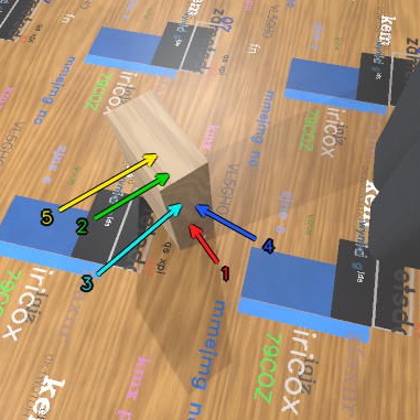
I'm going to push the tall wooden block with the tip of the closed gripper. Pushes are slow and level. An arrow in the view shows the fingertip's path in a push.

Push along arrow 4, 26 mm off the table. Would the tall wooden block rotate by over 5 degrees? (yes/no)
no

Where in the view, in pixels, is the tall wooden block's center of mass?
[167, 178]

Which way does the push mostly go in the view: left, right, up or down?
left

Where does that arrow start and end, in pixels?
From [254, 238] to [198, 207]
